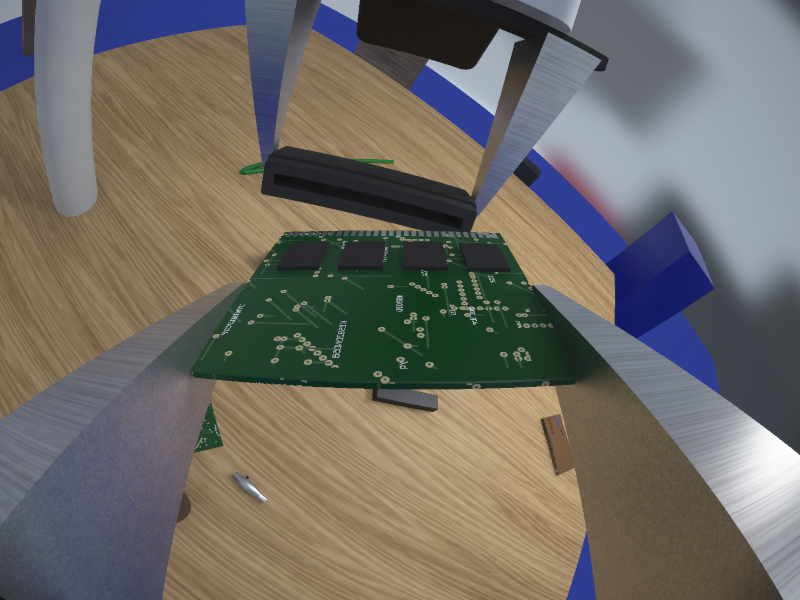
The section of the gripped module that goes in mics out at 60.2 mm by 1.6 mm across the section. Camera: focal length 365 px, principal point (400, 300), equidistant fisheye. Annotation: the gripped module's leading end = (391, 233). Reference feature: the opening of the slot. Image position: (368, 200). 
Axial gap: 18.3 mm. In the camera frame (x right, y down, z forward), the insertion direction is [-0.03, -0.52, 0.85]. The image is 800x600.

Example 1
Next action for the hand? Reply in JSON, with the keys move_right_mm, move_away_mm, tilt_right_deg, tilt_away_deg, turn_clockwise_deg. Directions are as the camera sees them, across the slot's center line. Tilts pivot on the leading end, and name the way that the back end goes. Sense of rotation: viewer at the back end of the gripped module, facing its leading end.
{"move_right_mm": -7.4, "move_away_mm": -3.6, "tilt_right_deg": 2, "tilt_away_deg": -1, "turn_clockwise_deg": 15}
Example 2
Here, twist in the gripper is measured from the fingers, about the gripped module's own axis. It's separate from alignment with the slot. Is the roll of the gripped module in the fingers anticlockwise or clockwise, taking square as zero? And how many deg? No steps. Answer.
0 degrees
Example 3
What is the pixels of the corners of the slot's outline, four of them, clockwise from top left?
(274, 173), (463, 219), (459, 229), (272, 184)
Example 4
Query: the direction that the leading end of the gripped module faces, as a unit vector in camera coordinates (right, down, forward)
[0.01, -0.54, 0.84]
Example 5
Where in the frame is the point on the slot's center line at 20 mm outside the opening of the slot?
(364, 220)
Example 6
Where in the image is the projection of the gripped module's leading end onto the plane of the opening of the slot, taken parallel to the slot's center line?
(390, 212)
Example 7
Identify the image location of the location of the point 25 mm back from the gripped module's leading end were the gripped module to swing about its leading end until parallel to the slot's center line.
(391, 275)
